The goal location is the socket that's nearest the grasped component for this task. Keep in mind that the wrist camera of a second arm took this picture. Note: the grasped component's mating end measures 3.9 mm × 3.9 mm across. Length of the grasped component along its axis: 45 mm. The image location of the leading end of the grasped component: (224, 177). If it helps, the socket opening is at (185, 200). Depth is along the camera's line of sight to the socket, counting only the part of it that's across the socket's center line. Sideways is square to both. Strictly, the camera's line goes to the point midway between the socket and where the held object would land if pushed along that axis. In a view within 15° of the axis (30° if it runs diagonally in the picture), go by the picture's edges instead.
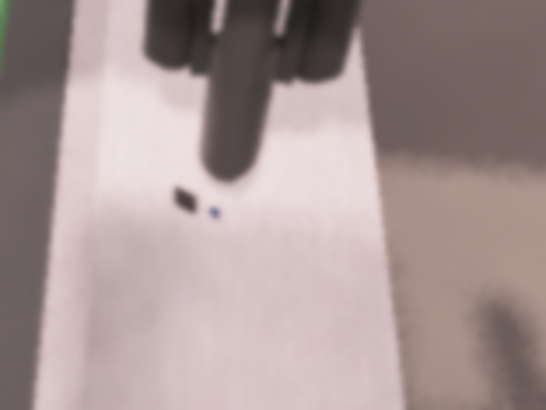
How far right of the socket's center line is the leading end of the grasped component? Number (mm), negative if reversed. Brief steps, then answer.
Tip at (224, 177), socket at (185, 200)
Gap along the axis ≈ 7.1 mm
Pushed straight in, it lands at (196, 205)
Its miss has a component of 11.6 px right
Scale that way ≈ 6.82 px/mm
Offset = 11.6 / 6.82 = 1.7 mm
=> 1.7
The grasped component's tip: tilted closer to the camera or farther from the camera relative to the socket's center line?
Farther
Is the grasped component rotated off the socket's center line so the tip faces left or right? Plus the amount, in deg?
Right, 19°
